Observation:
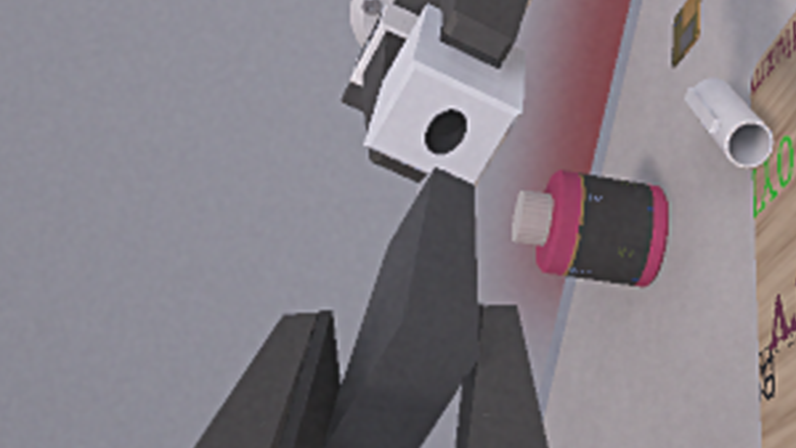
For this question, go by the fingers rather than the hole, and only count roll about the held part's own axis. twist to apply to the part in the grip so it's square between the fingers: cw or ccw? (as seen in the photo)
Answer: ccw
